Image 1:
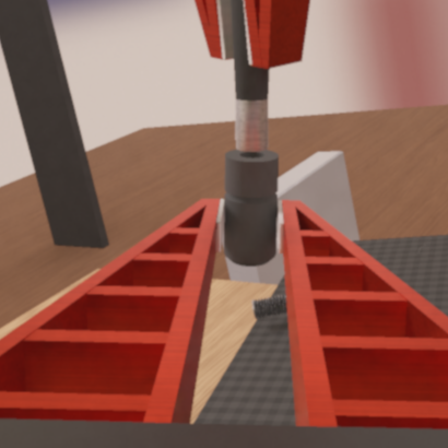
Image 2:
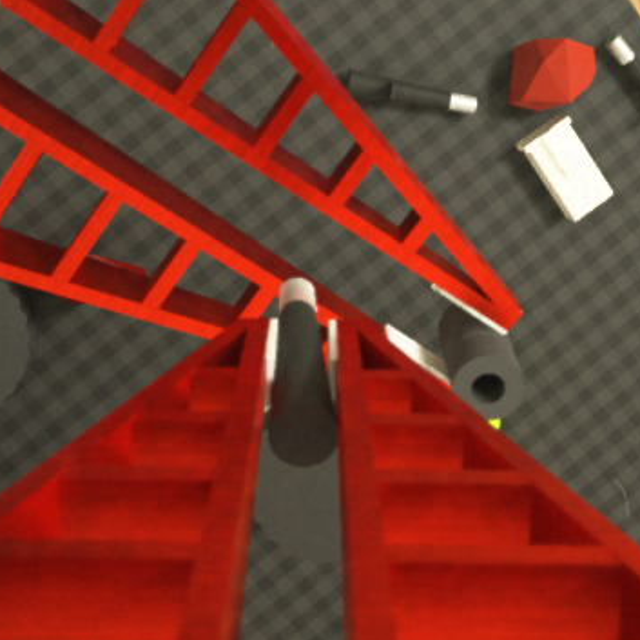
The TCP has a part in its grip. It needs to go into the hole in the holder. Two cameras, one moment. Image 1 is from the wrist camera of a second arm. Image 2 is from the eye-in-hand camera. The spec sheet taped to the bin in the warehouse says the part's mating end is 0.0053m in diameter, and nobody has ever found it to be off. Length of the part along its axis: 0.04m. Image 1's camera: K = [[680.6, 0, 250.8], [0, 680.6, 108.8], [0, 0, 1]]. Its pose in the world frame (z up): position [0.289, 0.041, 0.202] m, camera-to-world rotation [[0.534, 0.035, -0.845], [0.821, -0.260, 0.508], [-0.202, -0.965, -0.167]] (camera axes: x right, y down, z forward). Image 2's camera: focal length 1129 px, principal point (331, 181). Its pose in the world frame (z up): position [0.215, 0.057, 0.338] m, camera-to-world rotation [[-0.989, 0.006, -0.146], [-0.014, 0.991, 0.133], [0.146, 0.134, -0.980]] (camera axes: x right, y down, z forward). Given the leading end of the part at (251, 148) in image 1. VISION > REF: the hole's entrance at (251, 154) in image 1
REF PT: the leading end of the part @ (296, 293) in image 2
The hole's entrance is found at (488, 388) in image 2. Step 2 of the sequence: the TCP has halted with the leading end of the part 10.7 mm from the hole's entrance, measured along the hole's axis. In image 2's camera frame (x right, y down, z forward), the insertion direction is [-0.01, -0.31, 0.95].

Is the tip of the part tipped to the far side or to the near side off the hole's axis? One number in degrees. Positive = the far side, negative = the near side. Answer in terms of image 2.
-0.5
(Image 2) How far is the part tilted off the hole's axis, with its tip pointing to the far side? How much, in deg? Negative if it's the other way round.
-0.5
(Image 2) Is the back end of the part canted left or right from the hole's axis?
right
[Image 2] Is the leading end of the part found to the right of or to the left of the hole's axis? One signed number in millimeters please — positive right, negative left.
-27.0
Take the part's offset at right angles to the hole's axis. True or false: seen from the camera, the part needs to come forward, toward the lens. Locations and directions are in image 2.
False
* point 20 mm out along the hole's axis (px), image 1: (253, 63)
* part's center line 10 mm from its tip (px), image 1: (251, 86)
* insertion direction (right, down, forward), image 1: [-0.02, 0.98, 0.19]
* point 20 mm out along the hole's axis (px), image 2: (507, 455)
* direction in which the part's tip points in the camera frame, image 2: [-0.05, -0.31, 0.95]
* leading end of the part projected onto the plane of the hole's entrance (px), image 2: (298, 266)
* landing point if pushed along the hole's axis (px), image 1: (250, 211)
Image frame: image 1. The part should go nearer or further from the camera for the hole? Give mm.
Further, 37.3 mm.
